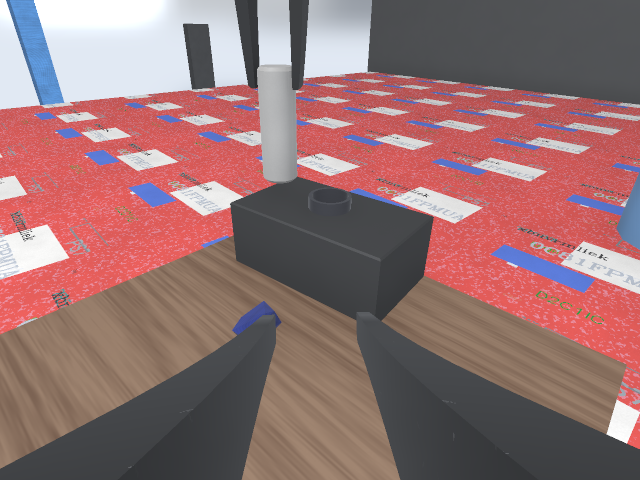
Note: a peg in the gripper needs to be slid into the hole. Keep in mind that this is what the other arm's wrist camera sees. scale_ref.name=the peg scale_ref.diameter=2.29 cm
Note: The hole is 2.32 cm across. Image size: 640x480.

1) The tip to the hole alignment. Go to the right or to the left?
right
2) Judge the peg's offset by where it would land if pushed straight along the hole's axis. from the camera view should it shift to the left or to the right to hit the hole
to the right
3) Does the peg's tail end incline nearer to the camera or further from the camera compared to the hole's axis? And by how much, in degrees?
0 degrees
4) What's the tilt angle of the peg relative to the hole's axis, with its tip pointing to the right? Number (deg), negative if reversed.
0
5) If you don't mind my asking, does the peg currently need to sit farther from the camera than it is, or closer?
closer
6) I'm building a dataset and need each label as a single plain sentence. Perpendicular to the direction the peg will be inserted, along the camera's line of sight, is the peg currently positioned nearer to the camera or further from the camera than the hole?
It is positioned further from the camera.
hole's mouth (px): (330, 195)
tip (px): (280, 178)
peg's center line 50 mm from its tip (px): (277, 101)
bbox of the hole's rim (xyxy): [311, 188, 348, 203]
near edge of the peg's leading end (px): (279, 183)
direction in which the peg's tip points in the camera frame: [-0.01, 0.87, 0.49]
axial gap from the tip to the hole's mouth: 2.3 mm
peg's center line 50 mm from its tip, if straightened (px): (277, 101)
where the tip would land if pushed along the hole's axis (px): (280, 181)
